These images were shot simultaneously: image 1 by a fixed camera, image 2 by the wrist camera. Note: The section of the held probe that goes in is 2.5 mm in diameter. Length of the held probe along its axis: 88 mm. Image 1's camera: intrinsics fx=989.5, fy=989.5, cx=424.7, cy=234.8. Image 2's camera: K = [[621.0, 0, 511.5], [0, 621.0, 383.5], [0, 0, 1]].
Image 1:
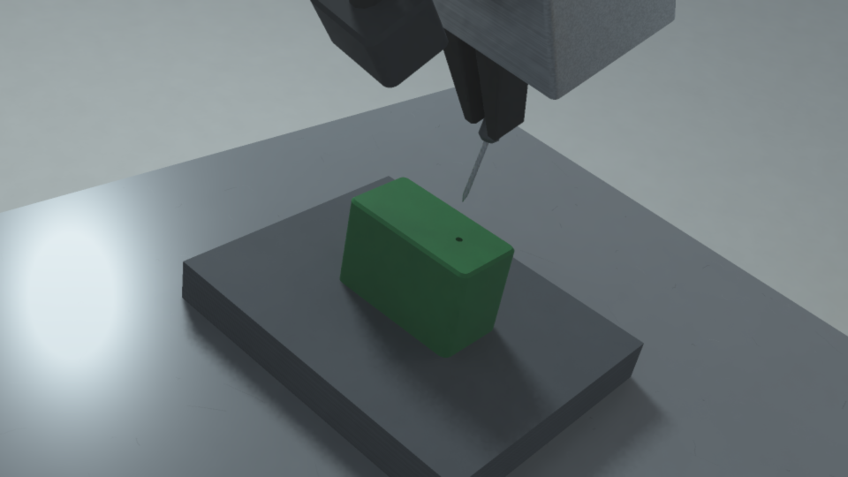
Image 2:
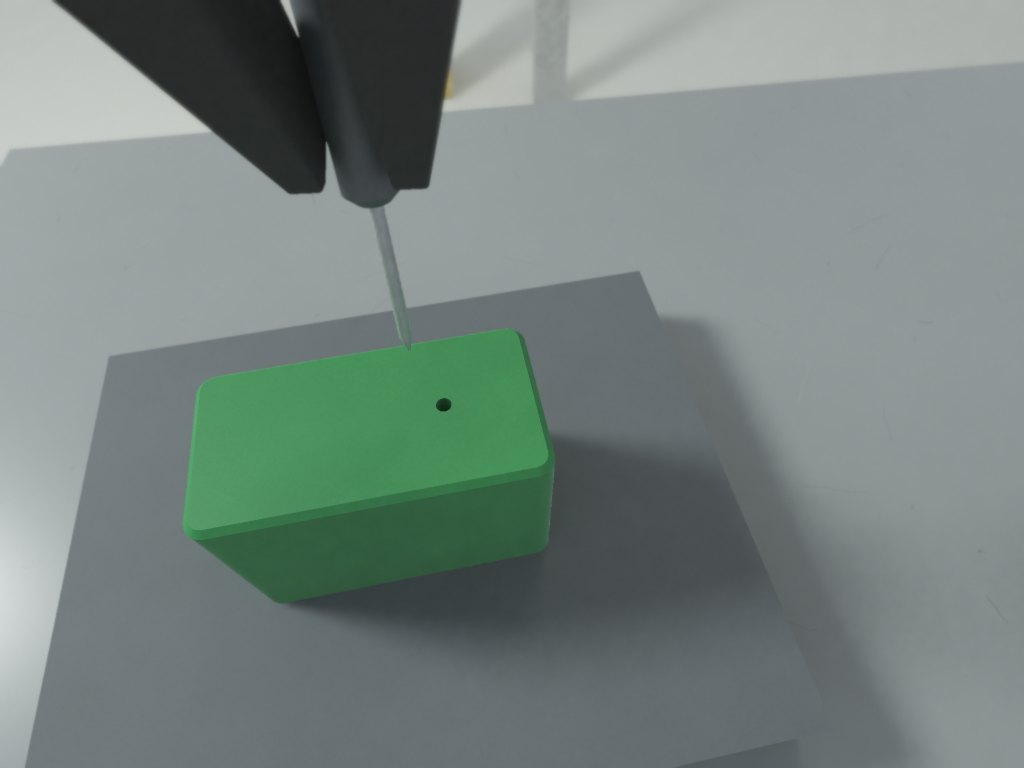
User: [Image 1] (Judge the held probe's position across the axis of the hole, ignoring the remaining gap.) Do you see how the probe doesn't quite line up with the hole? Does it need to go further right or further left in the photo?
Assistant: It needs to go further right.
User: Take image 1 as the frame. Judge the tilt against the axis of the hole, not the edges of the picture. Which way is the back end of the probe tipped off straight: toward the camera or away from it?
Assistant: The back end is tipped away from the camera.
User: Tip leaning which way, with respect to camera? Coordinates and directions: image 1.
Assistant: Toward the camera.
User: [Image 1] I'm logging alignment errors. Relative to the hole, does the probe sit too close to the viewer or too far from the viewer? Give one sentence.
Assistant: It sits too far from the viewer.
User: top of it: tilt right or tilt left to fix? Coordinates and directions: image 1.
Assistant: left
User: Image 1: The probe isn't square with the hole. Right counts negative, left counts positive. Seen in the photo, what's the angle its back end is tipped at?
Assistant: -8°
